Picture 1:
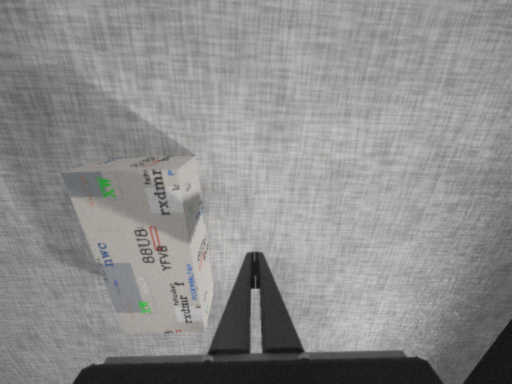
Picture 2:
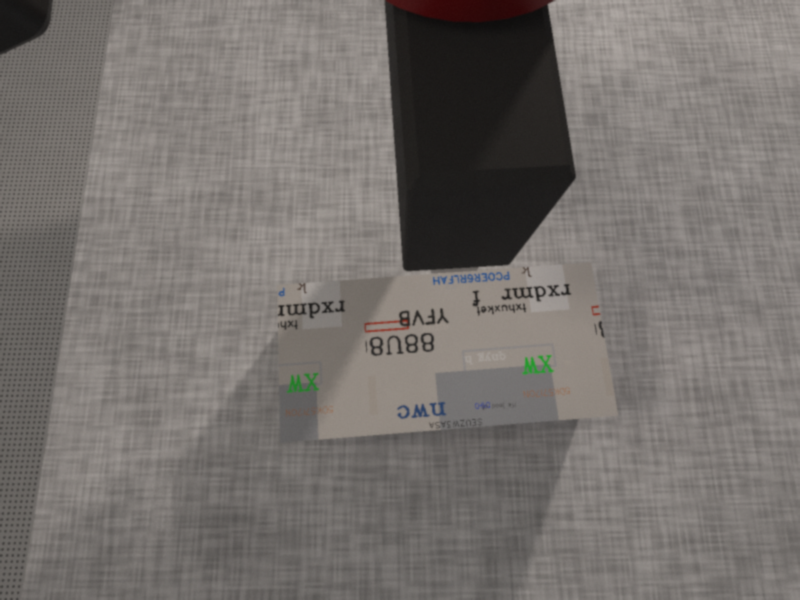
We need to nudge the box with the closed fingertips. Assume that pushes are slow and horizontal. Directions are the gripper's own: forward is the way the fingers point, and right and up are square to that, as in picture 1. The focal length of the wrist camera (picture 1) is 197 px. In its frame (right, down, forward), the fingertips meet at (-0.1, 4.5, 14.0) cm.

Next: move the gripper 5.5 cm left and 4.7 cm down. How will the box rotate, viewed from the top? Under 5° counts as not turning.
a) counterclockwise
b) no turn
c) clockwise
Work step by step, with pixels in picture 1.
The push goes from (254, 255) to (186, 304).
In picture 1, it goes mostly left.
The center of mass is at (159, 248). Projected to the push's height, it's at (152, 258).
The push's line passes below the center of mass.
Pushing left, below the center of mass, turns it clockwise.
Answer: c
